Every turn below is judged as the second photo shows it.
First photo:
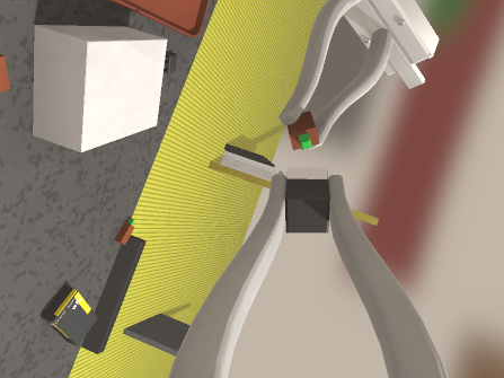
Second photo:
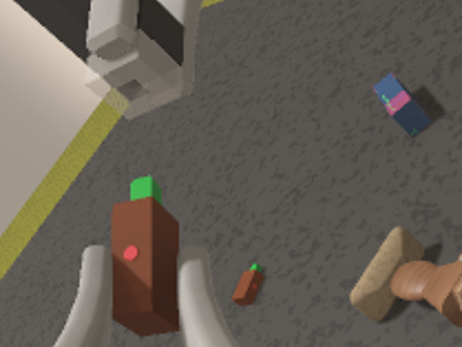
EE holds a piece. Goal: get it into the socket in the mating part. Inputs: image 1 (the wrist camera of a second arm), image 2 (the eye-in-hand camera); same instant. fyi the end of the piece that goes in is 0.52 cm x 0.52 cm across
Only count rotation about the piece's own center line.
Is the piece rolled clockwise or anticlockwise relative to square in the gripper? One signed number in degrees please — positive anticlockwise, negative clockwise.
26
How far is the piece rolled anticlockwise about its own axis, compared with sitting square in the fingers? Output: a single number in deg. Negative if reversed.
26
